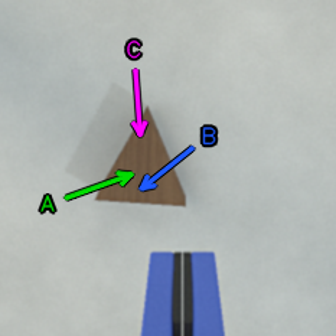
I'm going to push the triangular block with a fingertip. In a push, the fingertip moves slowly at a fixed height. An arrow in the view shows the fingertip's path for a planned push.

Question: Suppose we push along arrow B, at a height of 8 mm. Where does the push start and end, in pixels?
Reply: From (192, 148) to (141, 188)

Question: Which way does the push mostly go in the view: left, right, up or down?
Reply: left

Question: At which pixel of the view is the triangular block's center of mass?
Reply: (143, 169)

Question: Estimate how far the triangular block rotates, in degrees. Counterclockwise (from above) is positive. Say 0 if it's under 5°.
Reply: -21
